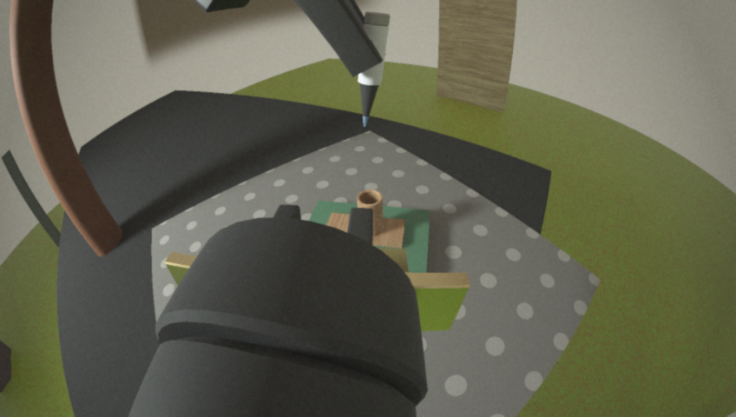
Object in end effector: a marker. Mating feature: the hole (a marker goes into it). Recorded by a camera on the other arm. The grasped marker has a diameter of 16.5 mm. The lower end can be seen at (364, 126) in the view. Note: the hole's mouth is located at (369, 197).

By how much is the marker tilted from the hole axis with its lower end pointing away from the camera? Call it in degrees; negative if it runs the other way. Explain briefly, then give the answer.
If it were straight, the marker would be seen about 66° from end-on
It's seen about 64° from end-on
Its top leans 66 - 64 = 2° nearer to the camera, so its lower end points further from the camera
=> 2

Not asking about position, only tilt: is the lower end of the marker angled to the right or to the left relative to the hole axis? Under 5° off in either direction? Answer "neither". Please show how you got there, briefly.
Lower end at (364, 126)
50 mm back along its center line: (371, 63)
If it were straight, that would be at (360, 63)
The difference has a component of 11.3 px to the right
At about 1.45 px/mm, that's 11.3 / 1.45 = 7.8 mm
Its top leans asin(7.8 / 50) = 9° that way, so its lower end points to the left
=> Left

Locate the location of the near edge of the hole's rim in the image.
(370, 203)

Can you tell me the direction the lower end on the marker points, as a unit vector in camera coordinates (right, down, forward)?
[-0.10, 0.72, 0.68]

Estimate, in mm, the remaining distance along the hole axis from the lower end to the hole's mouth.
70.6 mm

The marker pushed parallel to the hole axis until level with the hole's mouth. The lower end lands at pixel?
(369, 196)
